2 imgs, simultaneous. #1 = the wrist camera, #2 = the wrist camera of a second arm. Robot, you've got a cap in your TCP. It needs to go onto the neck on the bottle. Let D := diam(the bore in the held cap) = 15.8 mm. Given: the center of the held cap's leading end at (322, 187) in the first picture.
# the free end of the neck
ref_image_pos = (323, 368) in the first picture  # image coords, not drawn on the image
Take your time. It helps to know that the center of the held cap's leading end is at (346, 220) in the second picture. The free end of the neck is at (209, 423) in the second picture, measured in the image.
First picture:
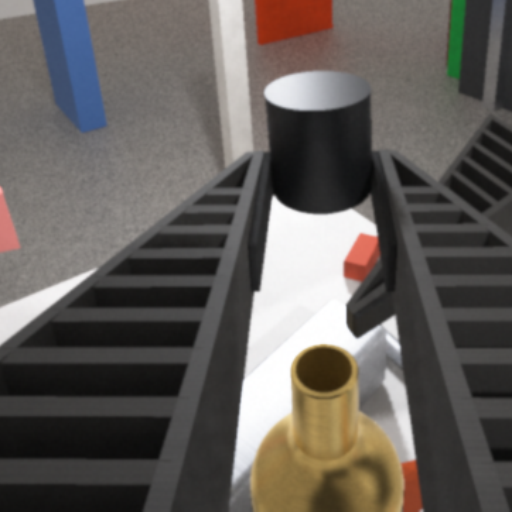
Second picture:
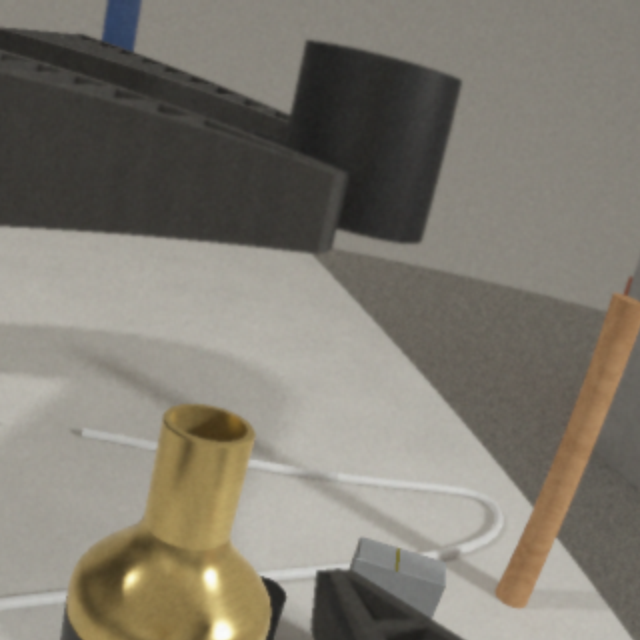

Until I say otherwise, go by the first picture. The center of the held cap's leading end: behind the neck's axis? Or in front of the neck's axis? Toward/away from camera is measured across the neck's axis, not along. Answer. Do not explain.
Behind
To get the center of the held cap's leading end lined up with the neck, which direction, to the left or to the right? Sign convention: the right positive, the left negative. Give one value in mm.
-0.6
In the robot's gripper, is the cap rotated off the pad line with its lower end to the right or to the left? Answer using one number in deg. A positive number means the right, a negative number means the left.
+2
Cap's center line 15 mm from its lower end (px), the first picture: (319, 123)
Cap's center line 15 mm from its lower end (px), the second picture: (372, 113)
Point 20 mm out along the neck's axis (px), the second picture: (235, 301)
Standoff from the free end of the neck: 36.2 mm
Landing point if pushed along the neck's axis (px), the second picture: (286, 458)
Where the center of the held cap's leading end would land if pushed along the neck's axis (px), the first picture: (325, 320)
